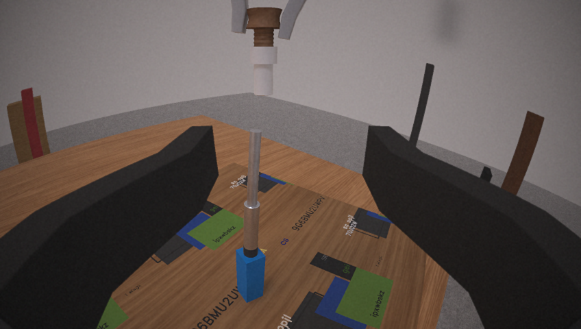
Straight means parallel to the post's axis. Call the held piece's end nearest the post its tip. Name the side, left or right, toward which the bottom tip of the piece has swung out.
right

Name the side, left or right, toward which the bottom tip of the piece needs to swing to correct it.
left

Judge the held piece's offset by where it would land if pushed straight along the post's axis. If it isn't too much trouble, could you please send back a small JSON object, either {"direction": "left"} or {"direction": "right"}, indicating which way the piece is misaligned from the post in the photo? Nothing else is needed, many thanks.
{"direction": "right"}
